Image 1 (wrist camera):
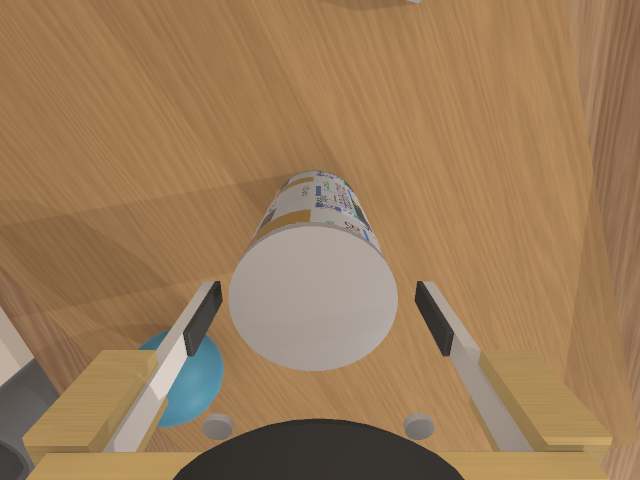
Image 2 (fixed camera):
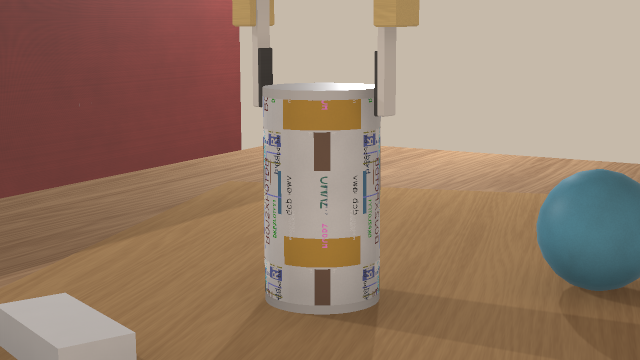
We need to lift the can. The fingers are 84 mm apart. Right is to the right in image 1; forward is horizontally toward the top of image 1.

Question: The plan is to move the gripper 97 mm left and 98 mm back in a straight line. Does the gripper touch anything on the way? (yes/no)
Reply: yes
